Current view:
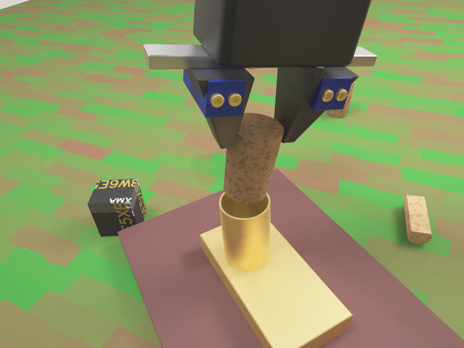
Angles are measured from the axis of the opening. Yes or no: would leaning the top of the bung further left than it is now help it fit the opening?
yes
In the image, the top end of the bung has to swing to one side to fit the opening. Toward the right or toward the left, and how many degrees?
Toward the left, 10.4°
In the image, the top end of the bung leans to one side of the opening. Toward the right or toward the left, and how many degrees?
Toward the right, 10.4°
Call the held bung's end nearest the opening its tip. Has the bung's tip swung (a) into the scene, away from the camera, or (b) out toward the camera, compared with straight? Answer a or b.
b
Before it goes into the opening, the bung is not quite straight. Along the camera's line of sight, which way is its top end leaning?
Away from the camera
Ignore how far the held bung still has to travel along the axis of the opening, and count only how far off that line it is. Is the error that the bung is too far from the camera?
Yes
